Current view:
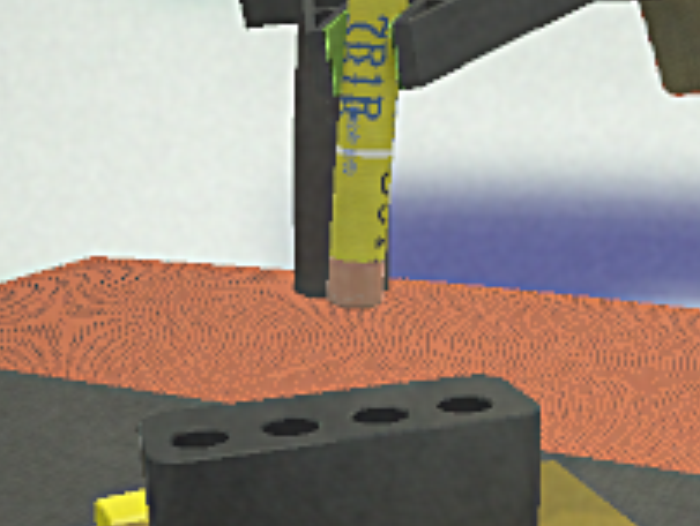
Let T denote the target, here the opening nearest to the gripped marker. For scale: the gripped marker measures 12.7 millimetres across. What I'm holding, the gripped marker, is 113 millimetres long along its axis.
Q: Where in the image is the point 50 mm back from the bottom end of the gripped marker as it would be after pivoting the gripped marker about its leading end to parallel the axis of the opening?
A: [351, 85]

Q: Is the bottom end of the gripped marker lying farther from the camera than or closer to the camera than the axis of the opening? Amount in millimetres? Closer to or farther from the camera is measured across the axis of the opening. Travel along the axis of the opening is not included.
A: Can't tell exactly from this view: probably between 1.0 mm closer and 10.0 mm farther. I'd look again from closer, or from another side.

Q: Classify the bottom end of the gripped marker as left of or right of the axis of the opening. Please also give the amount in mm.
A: Left, 5.0 mm

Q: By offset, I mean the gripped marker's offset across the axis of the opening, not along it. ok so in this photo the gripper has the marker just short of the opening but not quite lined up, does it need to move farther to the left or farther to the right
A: farther to the right

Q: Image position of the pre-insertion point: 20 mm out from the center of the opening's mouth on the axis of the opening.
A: [376, 332]

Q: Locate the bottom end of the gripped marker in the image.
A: [354, 303]

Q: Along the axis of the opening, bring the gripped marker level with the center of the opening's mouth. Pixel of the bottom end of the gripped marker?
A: [358, 412]

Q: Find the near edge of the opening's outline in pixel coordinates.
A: [379, 423]

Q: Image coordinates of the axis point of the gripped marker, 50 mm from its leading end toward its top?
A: [370, 86]

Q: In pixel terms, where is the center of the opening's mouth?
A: [379, 414]

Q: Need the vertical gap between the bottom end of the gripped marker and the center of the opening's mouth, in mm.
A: 26.5 mm

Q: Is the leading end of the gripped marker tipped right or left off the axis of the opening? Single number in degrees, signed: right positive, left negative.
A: -5

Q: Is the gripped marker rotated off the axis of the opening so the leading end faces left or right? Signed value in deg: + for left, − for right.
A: 5
